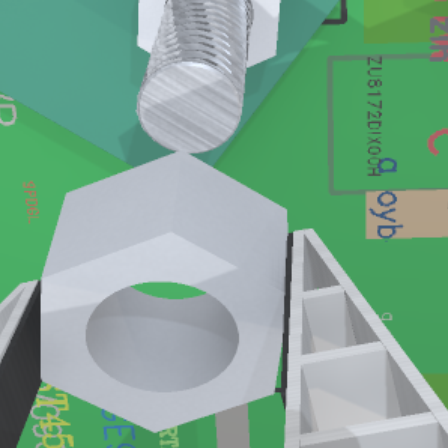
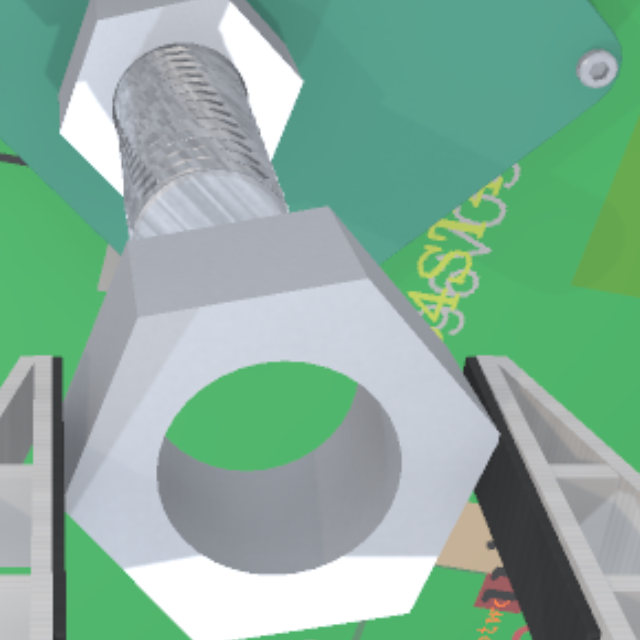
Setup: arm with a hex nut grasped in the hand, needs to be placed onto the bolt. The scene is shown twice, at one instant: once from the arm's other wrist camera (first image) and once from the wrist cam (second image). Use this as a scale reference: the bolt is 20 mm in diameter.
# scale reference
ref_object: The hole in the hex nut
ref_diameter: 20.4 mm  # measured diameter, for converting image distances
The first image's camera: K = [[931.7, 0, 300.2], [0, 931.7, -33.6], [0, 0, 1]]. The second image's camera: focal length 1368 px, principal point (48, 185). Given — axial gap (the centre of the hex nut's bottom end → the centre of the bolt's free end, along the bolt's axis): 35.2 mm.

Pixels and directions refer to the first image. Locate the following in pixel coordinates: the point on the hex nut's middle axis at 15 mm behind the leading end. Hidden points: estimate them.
(164, 327)
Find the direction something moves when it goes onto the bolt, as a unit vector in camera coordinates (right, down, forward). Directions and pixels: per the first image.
[-0.01, -0.35, 0.94]
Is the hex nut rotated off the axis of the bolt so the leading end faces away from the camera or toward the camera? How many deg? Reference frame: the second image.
away, 5°
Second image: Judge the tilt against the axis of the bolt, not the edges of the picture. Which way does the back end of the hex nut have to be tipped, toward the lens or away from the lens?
Away from the lens
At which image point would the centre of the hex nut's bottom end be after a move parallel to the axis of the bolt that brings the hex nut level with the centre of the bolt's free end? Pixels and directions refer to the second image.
(211, 214)
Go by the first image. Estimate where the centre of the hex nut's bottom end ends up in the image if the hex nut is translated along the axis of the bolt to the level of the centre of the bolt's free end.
(196, 128)
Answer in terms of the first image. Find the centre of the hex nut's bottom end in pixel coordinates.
(173, 248)
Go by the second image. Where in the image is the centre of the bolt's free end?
(212, 244)
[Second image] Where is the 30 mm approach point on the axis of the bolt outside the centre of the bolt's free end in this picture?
(244, 382)
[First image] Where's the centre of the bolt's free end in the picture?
(189, 110)
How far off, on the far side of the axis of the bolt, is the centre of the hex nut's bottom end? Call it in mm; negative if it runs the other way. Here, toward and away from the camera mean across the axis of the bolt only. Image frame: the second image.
-4.0
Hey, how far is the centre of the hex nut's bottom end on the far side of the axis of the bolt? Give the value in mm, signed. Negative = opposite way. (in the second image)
-4.0
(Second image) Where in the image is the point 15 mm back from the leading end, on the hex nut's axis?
(275, 458)
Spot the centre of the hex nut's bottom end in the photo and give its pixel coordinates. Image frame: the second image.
(251, 377)
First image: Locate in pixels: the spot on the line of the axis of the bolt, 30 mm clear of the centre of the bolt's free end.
(169, 206)
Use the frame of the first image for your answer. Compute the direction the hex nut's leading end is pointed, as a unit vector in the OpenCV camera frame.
[-0.03, -0.44, 0.90]
